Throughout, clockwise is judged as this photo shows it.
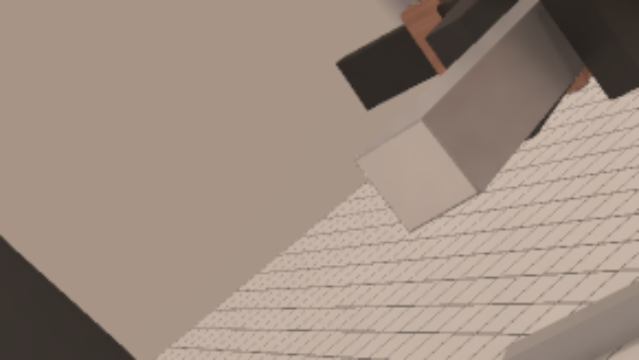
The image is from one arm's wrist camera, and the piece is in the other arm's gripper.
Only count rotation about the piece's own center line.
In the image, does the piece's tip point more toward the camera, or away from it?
Toward
